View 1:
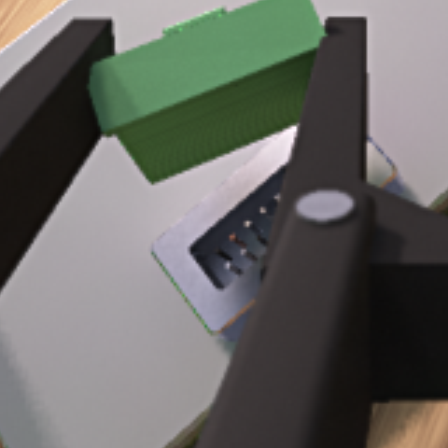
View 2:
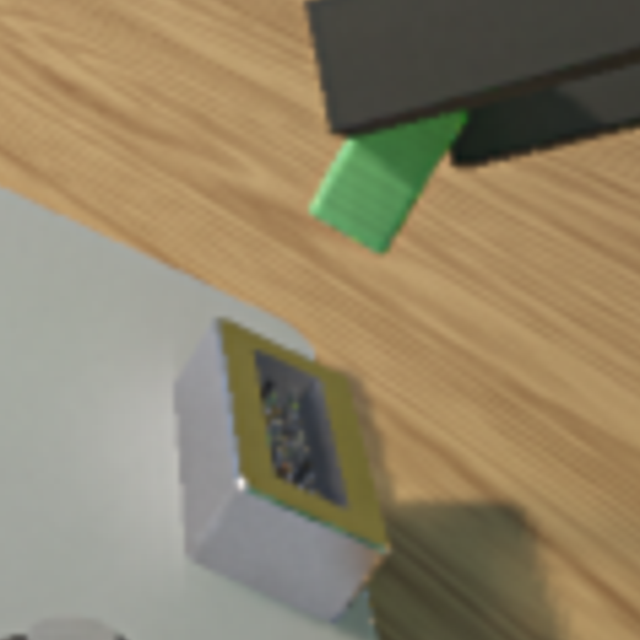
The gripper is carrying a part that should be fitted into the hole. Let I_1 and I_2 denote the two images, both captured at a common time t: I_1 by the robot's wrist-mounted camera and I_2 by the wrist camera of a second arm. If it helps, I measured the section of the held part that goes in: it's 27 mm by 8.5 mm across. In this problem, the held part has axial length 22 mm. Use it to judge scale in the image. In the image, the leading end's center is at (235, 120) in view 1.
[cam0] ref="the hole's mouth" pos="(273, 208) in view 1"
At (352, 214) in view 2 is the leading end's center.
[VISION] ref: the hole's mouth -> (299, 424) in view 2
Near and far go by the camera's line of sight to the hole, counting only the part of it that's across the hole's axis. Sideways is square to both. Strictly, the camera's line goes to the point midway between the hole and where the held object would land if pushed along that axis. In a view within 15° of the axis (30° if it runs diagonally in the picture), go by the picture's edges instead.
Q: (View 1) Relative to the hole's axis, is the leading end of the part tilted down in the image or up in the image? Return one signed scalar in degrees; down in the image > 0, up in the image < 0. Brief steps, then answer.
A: Leading end at (235, 120)
20 mm back along its center line: (210, 62)
If it were straight, that would be at (190, 73)
The difference has a component of 11.0 px up in the image
At about 7.73 px/mm, that's 11.0 / 7.73 = 1.4 mm
Its rear end leans asin(1.4 / 20) = 4° that way, so its leading end points down in the image
Answer: 4
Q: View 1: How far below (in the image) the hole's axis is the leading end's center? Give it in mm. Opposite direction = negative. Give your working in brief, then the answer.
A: Leading end at (235, 120), hole at (273, 208)
Gap along the axis ≈ 21.8 mm
Pushed straight in, it lands at (273, 161)
Its miss has a component of 47.8 px up in the image
Scale that way ≈ 6.42 px/mm
Offset = 47.8 / 6.42 = 7.4 mm
Answer: -7.4
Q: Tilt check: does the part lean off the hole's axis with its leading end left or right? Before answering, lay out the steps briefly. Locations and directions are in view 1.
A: Leading end at (235, 120)
20 mm back along its center line: (210, 62)
If it were straight, that would be at (190, 73)
The difference has a component of 18.0 px right
At about 7.88 px/mm, that's 18.0 / 7.88 = 2.3 mm
Its rear end leans asin(2.3 / 20) = 7° that way, so its leading end points left
Answer: left
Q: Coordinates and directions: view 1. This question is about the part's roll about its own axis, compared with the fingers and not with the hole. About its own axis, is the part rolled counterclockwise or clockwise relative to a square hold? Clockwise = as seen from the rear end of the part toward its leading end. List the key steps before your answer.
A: Across its leading end, its midline runs from (141, 159) to (325, 83)
Square in the fingers, that would run from (138, 121) to (331, 120)
So it's rolled about 24° counterclockwise
Answer: counterclockwise
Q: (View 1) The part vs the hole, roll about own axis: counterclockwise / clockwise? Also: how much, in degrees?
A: clockwise, 17°
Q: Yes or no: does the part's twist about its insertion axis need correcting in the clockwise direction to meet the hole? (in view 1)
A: No
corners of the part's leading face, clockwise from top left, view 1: (132, 132), (314, 58), (336, 109), (150, 186)
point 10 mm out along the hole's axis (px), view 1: (256, 193)
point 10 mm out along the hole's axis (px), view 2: (348, 349)
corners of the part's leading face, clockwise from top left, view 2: (325, 176), (391, 215), (384, 258), (307, 213)
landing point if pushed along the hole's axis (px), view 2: (247, 381)
